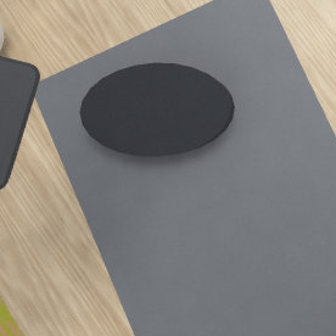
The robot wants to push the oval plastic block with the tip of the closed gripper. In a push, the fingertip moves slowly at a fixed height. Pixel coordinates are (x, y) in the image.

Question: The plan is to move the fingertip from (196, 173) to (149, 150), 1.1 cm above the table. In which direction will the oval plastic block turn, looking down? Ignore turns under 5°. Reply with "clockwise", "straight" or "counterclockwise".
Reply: clockwise
